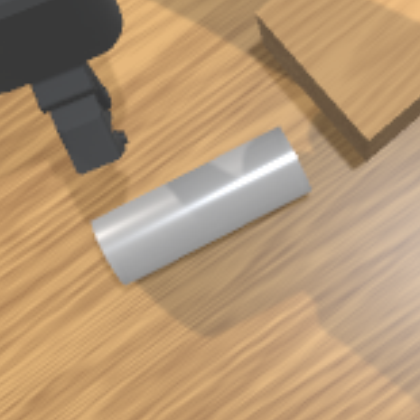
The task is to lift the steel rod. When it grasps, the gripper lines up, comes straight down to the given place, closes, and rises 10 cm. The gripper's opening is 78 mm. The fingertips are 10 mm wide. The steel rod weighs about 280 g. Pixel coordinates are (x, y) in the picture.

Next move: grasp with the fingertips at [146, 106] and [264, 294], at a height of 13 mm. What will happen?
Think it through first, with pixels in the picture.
Way in: clear.
The fingers overlap it by 12 mm from their tips.
Width at the pads: 25 mm
Once gripped, the pads press on it about 5° from head-on.
Weight: about 280 g
Center of mass: [202, 205], 2 mm horizontally from the middle of where it's gripped
The pads can hold that.
Answer: It's held firmly, and lifts cleanly.
